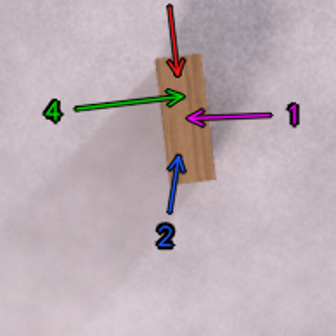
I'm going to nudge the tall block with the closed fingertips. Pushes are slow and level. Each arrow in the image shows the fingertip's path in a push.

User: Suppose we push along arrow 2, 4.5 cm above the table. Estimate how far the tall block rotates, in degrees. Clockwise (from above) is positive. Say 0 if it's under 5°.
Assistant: 0
